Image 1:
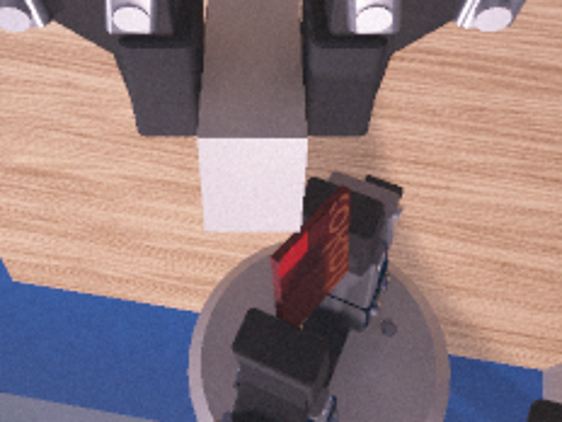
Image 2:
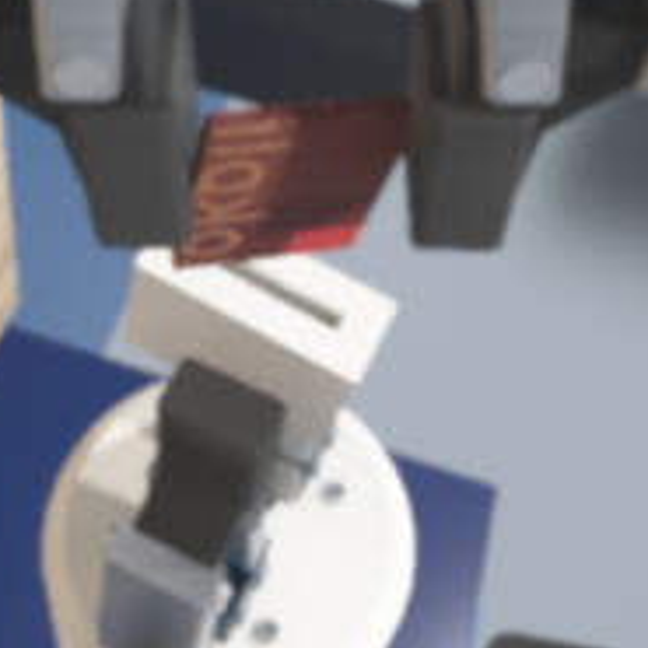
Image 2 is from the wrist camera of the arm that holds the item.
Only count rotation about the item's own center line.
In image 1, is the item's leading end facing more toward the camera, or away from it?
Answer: Toward

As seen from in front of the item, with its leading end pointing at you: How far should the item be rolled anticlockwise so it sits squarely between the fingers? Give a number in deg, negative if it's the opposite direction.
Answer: +15
